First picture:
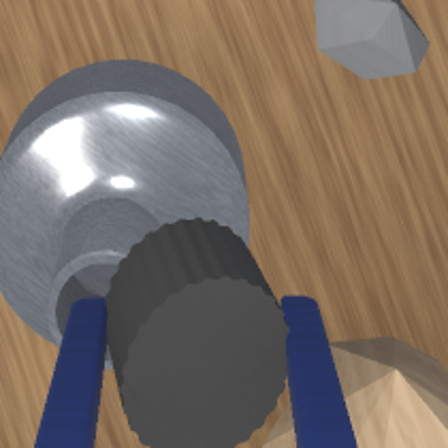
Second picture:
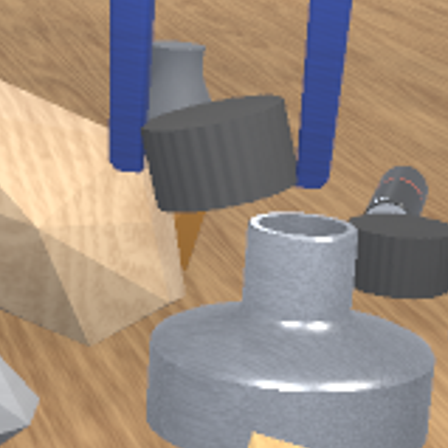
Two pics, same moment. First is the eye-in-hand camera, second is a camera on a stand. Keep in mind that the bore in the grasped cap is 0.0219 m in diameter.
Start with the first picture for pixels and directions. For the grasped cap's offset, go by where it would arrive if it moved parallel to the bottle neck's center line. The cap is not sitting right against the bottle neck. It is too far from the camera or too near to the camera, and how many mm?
Too near to the camera, by 8 mm.
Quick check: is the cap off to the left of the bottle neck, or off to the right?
It's off to the right.
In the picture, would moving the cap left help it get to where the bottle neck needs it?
Yes
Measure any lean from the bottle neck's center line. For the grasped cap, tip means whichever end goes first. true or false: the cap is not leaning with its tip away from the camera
false
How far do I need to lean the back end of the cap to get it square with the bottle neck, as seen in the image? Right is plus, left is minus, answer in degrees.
-15°
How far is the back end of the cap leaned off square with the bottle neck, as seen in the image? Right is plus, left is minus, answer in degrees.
15°
